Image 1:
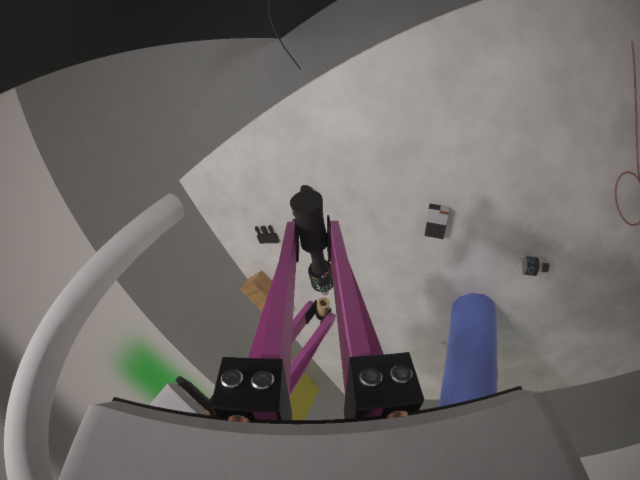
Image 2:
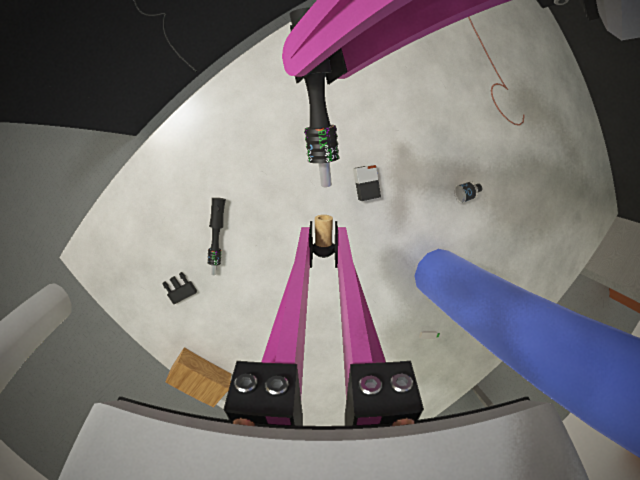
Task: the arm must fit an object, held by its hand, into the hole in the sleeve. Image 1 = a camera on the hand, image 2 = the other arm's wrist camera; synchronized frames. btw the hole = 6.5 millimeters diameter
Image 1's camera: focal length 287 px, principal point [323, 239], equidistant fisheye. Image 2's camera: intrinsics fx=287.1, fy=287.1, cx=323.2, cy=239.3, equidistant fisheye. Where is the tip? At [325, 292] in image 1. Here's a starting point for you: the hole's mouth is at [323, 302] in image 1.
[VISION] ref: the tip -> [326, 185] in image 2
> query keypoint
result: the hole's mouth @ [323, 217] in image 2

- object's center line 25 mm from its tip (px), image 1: [321, 274]
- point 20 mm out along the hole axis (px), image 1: [323, 290]
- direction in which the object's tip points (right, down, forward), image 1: [0.11, 0.65, 0.76]
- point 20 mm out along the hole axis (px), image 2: [323, 184]
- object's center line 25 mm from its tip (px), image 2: [321, 141]
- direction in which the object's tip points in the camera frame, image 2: [0.10, 0.86, 0.50]
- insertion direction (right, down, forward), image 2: [0.00, 0.90, 0.44]
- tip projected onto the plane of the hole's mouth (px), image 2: [326, 218]
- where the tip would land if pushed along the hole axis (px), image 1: [324, 304]
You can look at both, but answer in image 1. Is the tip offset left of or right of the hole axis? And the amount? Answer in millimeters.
right, 1.0 mm
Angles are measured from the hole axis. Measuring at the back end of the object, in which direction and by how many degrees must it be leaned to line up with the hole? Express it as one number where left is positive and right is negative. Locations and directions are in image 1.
-7°
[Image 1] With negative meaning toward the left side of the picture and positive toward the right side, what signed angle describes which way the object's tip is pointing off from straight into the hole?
+7°
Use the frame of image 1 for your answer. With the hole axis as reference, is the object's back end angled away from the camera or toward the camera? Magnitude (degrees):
0°
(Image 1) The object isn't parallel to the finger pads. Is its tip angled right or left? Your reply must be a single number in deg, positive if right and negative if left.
7
